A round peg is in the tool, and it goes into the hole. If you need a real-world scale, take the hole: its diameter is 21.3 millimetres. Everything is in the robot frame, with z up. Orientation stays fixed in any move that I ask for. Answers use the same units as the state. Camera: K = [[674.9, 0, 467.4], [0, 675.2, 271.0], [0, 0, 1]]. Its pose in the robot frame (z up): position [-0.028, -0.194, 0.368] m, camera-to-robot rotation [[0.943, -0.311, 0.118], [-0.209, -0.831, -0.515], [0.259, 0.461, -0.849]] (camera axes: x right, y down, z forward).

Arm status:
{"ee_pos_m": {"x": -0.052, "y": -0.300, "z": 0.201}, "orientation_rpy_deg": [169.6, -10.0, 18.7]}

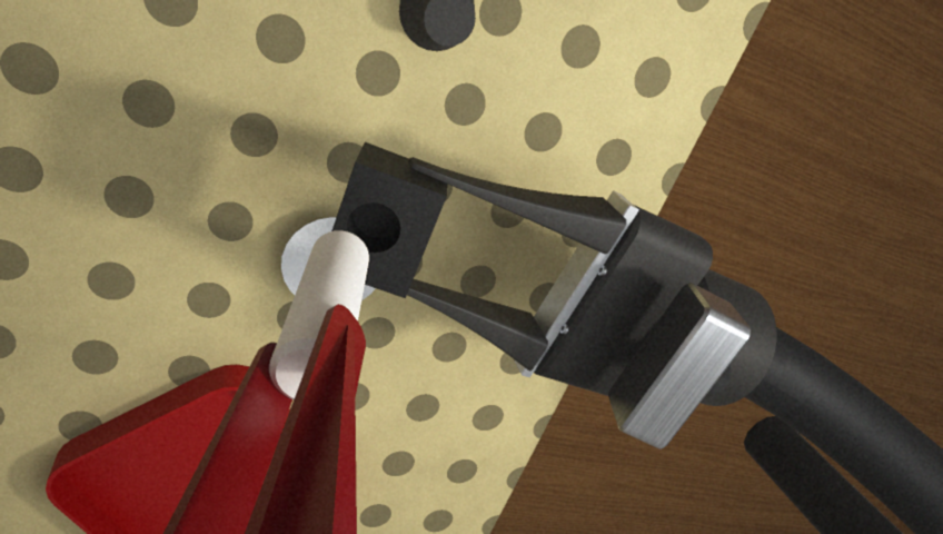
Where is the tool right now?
{"x": -0.052, "y": -0.300, "z": 0.201}
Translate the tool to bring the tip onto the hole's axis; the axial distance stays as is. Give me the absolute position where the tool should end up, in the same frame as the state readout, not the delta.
{"x": -0.043, "y": -0.301, "z": 0.203}
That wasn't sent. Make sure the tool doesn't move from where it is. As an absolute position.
{"x": -0.052, "y": -0.300, "z": 0.201}
